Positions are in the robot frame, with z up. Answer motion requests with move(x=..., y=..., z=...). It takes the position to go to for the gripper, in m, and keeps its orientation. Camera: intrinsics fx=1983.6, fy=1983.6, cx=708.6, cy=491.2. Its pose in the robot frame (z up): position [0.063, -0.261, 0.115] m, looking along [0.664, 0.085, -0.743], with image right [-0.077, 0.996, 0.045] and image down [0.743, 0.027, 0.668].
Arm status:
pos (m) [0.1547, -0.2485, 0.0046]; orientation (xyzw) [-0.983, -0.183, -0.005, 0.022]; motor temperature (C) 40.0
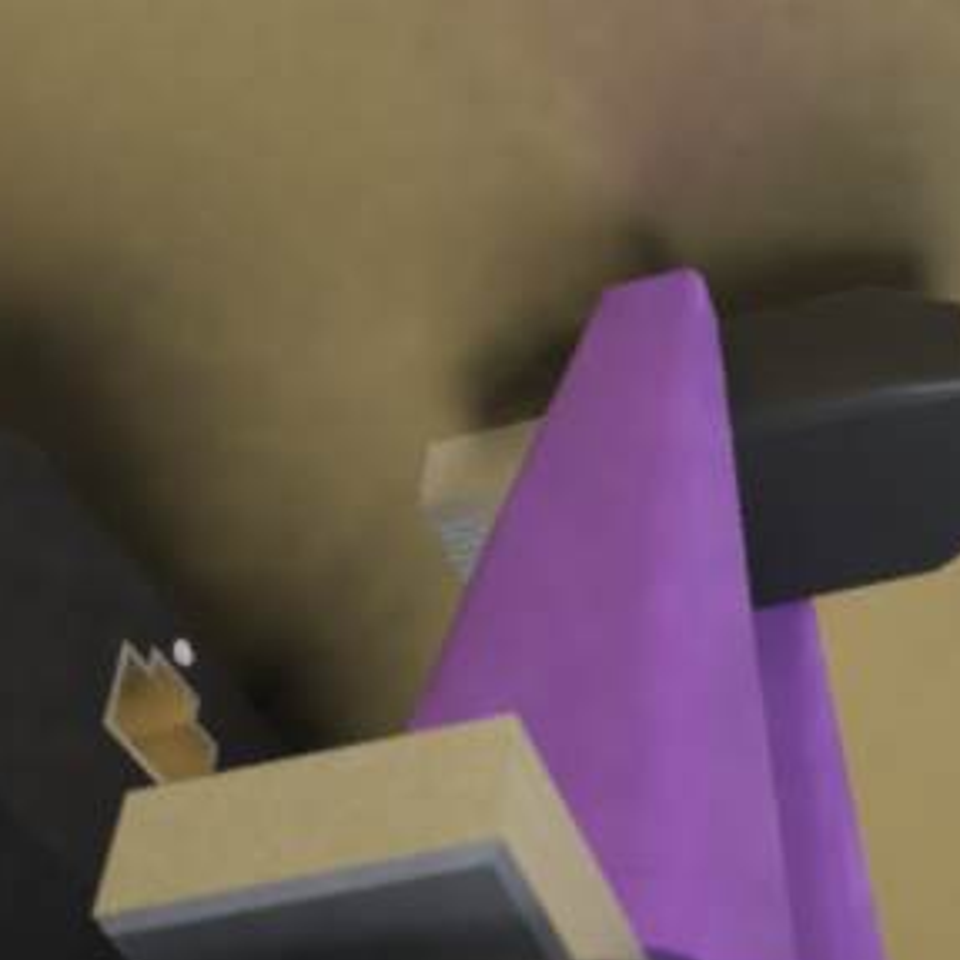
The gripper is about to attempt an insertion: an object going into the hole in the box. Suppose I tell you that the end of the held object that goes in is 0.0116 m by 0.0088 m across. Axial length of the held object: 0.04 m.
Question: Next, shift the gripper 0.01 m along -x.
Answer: move(x=0.1447, y=-0.2485, z=0.0046)

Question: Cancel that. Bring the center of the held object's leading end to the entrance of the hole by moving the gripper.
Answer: move(x=0.1713, y=-0.2699, z=0.0100)

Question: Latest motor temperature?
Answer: 40.0 C
